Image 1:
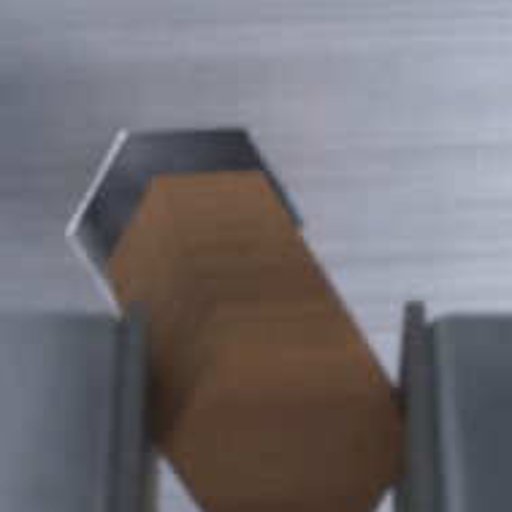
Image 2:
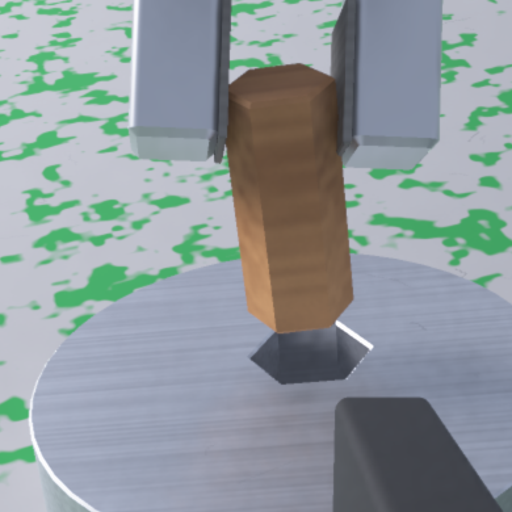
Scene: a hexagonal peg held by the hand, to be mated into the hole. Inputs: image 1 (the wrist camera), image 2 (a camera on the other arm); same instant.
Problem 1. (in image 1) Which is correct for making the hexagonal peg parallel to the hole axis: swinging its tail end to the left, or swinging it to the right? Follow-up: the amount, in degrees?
2° left
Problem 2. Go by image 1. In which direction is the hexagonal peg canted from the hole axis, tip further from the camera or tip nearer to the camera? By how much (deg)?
1° nearer
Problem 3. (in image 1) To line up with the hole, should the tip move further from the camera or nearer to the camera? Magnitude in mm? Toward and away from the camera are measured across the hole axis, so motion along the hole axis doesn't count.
0 mm
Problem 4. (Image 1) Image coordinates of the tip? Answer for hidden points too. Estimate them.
(208, 258)
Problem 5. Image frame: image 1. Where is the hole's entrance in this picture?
(187, 229)
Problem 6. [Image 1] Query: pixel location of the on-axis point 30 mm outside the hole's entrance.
(232, 365)
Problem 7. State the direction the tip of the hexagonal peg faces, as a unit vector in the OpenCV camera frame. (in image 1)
[-0.17, -0.38, 0.91]
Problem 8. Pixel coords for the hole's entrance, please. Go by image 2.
(309, 351)
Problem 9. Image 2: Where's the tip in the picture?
(301, 309)
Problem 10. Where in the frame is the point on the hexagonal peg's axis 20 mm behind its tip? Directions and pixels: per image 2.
(287, 187)
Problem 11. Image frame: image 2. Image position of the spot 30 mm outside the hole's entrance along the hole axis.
(298, 170)
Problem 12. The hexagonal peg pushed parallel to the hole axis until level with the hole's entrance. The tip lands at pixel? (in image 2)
(303, 352)
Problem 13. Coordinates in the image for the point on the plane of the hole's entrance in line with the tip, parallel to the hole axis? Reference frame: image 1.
(198, 229)
